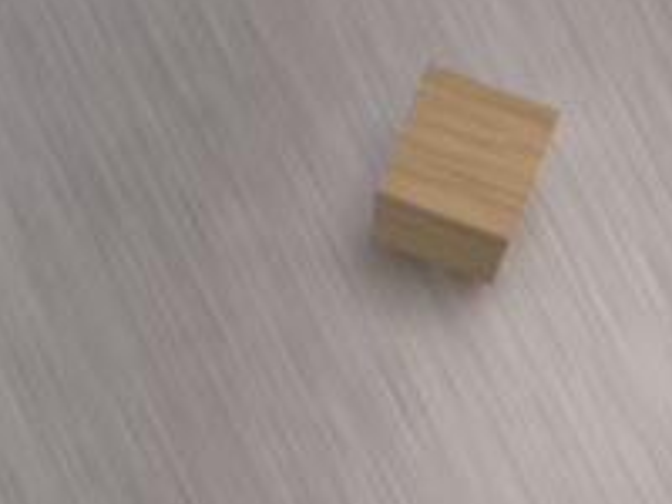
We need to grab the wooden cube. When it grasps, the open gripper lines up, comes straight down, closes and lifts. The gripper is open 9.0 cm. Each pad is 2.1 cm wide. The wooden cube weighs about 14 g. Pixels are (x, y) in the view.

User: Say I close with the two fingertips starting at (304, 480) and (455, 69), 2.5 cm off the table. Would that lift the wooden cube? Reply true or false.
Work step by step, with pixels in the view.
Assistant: Way in: clear.
The fingers overlap it by 0.4 cm from their tips.
Width at the pads: 2.8 cm
Once gripped, the pads press on it head-on.
Weight: about 14 g
Center of mass: (461, 178), 0.7 cm horizontally from the middle of where it's gripped
The pads can hold that.
Answer: true
